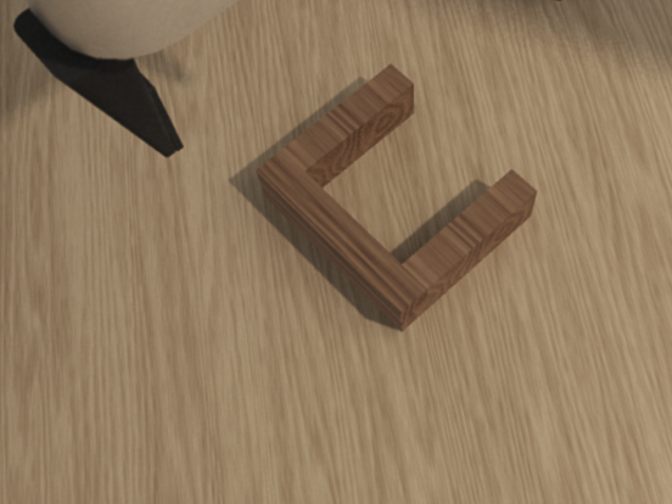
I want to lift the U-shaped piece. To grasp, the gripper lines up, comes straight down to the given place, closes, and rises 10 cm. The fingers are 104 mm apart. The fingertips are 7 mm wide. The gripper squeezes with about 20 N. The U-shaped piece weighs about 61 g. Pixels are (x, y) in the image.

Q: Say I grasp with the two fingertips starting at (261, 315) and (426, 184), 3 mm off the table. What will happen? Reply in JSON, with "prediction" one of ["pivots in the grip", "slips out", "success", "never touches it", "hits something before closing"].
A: {"prediction": "success"}
